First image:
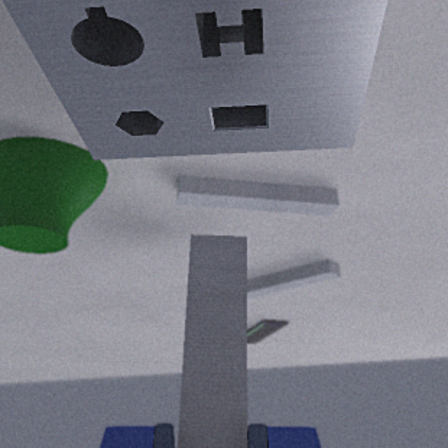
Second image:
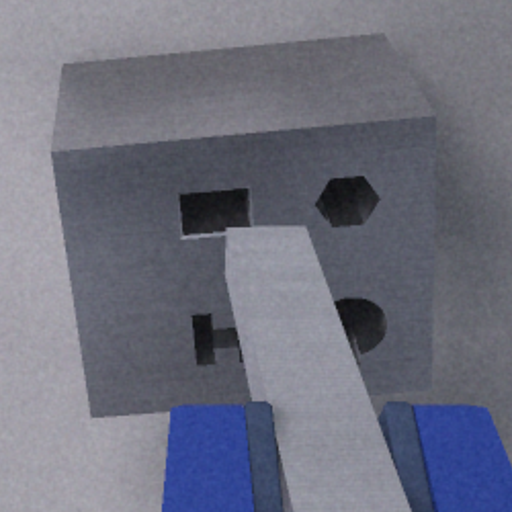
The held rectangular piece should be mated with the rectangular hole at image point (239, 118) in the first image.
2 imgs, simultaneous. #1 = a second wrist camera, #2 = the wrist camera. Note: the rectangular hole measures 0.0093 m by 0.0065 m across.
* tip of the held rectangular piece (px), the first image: (218, 242)
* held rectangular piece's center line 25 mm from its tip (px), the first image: (213, 425)
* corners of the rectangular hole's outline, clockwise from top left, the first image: (211, 109), (266, 105), (266, 127), (214, 130)
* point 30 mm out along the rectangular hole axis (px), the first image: (245, 298)
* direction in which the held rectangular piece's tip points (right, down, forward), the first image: [0.03, -0.81, 0.58]
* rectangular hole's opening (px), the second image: (215, 213)
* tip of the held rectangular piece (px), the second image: (264, 249)
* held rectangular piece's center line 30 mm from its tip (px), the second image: (323, 453)
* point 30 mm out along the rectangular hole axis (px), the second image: (240, 371)
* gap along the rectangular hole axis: 19.1 mm
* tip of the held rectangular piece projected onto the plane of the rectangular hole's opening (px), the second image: (245, 163)
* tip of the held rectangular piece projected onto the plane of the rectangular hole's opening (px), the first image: (218, 142)
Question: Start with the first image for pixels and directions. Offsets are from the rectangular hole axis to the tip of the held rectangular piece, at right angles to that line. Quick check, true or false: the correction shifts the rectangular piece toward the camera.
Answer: True
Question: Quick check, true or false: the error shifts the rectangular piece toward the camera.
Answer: False
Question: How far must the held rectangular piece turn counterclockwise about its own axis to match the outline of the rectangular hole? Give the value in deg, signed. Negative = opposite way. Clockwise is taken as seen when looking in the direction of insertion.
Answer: 6
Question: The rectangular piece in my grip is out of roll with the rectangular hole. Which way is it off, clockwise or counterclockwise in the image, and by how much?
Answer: Clockwise, by 6°.
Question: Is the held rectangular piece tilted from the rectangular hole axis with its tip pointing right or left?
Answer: right
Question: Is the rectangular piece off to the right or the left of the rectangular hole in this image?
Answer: The left
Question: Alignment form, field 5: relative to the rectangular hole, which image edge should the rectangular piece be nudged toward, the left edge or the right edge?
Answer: Right edge
